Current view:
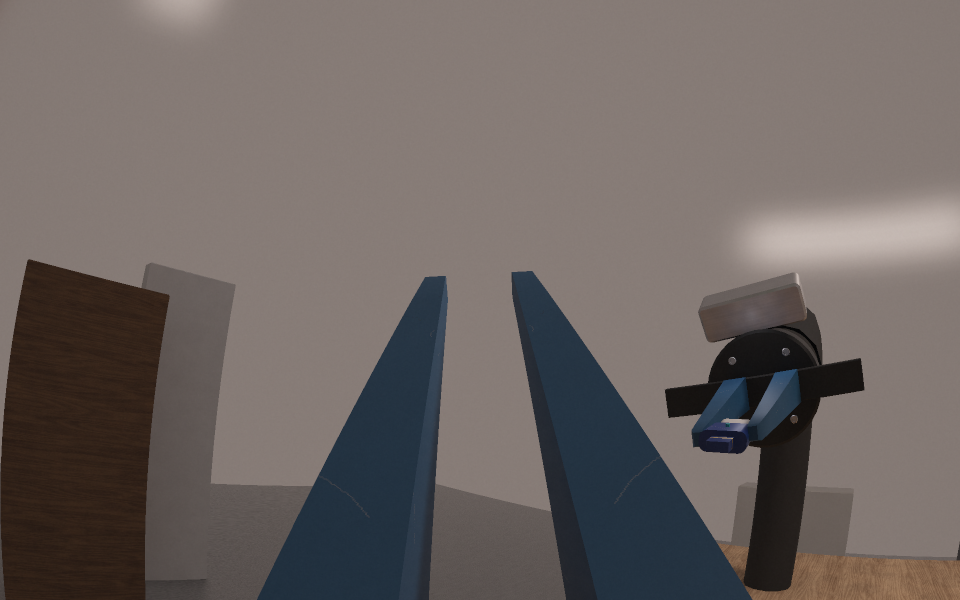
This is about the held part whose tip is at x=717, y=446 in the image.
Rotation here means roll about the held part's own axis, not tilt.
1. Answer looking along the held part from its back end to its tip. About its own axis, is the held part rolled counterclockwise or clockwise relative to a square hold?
Counterclockwise

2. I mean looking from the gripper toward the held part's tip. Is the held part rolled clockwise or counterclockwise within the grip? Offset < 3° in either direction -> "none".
Counterclockwise
